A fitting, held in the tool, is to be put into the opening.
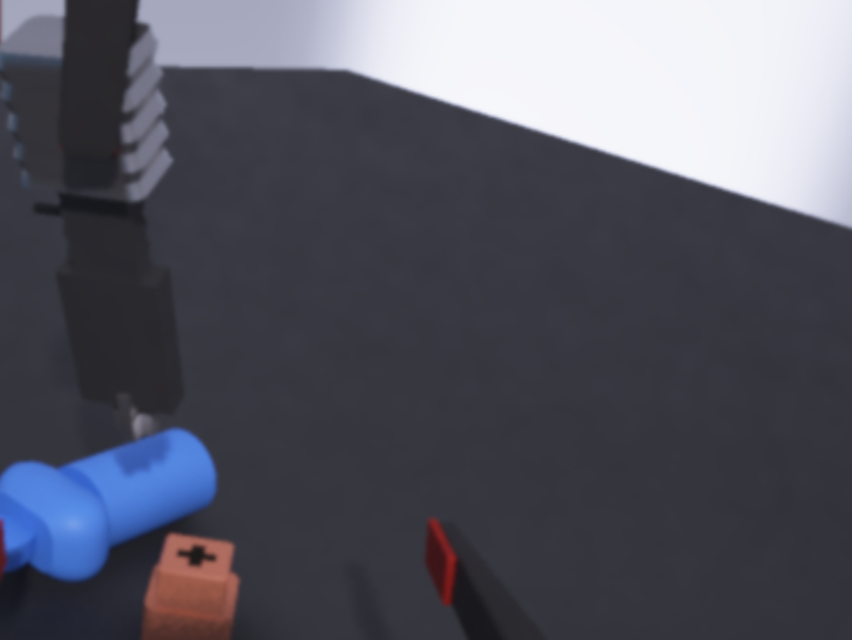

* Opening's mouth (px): (196, 555)
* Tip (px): (138, 429)
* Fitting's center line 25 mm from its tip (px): (119, 316)
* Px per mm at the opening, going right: 5.0
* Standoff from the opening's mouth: 28 mm
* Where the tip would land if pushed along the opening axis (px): (128, 558)
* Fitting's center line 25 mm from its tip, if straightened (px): (148, 298)

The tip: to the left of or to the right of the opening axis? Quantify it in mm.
13 mm left

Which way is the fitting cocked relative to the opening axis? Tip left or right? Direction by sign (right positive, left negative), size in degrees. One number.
10

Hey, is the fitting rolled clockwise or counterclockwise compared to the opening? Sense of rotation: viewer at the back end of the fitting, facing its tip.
Clockwise

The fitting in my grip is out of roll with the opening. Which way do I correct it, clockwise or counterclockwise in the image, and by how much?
Counterclockwise, by 13°.

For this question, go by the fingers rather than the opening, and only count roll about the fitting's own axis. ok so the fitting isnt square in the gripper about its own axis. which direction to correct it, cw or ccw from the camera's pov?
ccw

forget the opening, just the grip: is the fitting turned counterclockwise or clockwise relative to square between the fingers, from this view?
clockwise

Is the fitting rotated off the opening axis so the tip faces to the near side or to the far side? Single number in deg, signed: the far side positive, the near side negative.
15

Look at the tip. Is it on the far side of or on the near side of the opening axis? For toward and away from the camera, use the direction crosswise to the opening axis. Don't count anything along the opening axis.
Near side

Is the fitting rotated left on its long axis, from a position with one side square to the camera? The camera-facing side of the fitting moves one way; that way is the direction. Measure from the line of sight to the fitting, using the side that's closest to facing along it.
Yes
